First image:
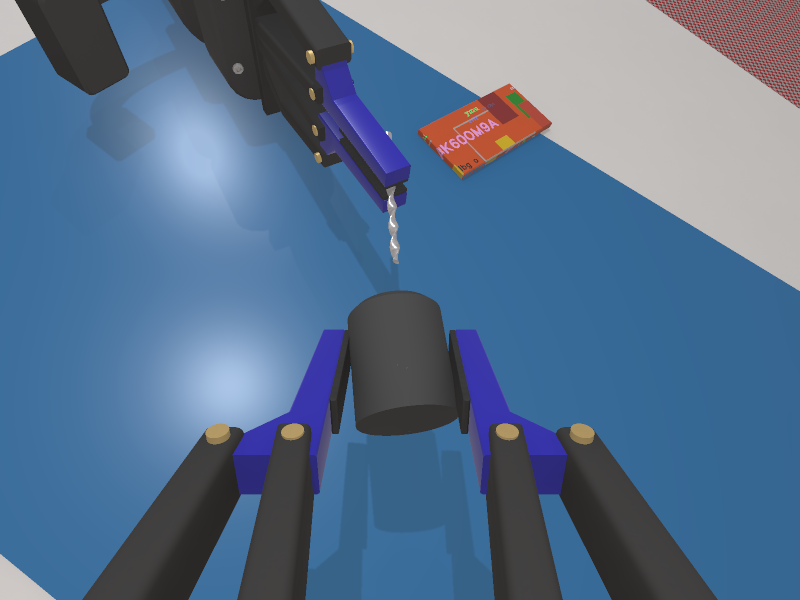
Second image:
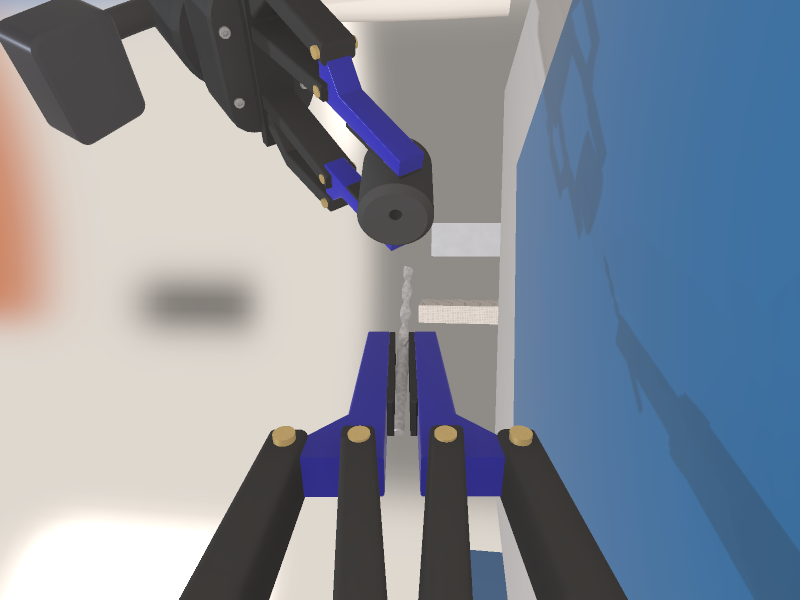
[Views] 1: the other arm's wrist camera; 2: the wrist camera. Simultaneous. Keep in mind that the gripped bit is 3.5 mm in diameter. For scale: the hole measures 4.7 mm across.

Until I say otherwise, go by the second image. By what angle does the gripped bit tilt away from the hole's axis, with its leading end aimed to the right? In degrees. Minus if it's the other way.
2.3

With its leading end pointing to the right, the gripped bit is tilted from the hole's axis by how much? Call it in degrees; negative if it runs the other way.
2.3

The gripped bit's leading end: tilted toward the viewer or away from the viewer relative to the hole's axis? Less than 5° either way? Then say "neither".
neither

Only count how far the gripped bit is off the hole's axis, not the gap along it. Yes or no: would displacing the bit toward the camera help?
Yes
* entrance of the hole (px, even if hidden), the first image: [386, 311]
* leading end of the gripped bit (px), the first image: [395, 261]
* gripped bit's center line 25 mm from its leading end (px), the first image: [391, 202]
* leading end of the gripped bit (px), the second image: [408, 268]
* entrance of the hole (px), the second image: [395, 215]
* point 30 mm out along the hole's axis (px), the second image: [393, 274]
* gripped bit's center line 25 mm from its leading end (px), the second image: [404, 328]
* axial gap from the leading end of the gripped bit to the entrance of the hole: 21.2 mm
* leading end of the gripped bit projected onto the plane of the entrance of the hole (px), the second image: [409, 228]
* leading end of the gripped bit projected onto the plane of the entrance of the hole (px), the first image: [403, 317]

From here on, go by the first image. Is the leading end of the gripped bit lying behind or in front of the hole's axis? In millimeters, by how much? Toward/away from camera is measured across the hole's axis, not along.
5.6 mm behind

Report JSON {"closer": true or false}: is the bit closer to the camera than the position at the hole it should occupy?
{"closer": false}
